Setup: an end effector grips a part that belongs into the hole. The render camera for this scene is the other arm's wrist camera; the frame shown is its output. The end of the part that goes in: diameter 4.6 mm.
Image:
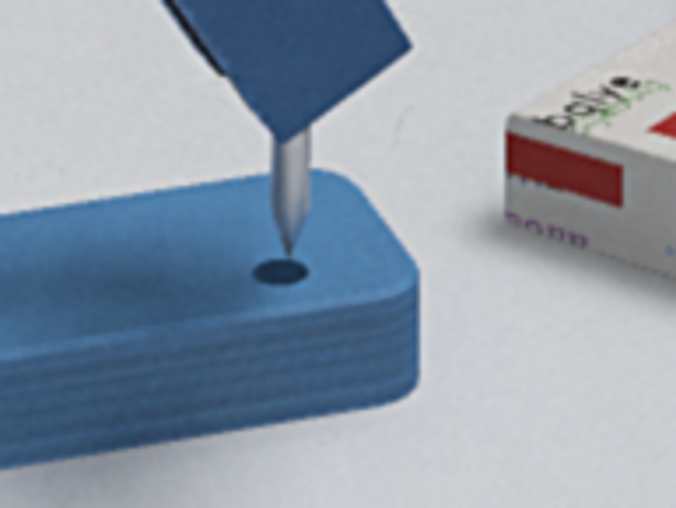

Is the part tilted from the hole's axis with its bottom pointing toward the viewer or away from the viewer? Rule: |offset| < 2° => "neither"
away

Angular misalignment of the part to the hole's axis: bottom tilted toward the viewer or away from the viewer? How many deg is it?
away, 7°

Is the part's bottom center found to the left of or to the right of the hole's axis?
right

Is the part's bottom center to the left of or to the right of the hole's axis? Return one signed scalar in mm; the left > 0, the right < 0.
-1.0
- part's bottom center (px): (288, 255)
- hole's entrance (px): (280, 272)
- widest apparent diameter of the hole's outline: 57 px
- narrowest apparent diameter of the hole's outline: 27 px
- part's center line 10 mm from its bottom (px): (289, 184)
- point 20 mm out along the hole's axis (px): (275, 116)
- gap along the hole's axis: 1.7 mm
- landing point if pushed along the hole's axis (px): (289, 268)
